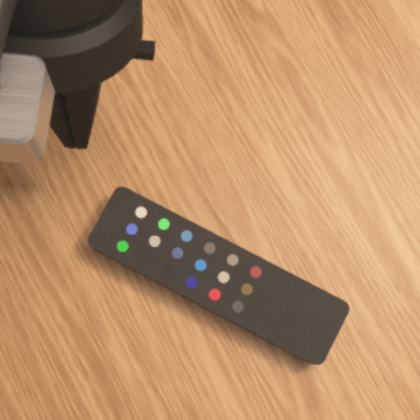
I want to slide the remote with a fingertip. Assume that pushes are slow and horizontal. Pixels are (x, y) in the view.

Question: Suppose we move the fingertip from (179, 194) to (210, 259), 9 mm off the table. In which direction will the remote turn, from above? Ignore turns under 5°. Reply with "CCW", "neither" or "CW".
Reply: CCW
